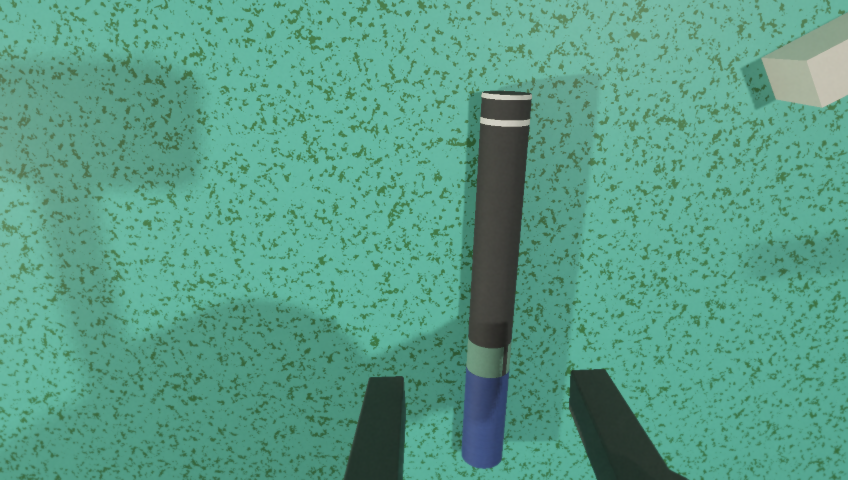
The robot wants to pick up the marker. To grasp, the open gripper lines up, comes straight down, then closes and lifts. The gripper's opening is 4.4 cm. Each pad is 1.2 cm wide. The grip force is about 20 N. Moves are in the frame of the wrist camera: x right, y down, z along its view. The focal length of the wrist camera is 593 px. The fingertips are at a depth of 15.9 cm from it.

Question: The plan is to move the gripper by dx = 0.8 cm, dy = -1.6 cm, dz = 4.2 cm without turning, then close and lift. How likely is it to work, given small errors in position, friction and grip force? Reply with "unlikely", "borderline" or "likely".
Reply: unlikely

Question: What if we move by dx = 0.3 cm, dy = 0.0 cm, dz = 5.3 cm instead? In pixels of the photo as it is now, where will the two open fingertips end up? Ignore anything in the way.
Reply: [419, 357] and [542, 352]

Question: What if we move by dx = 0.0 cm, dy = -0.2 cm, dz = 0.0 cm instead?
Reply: [405, 387] and [569, 381]

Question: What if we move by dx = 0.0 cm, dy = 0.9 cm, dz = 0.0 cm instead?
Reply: [405, 430] and [569, 425]

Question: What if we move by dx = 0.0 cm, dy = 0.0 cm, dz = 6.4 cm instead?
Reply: [410, 351] and [527, 346]

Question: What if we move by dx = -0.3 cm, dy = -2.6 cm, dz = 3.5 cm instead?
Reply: [399, 288] and [534, 283]

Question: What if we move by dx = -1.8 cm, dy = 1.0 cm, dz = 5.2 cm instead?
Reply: [359, 384] and [483, 380]
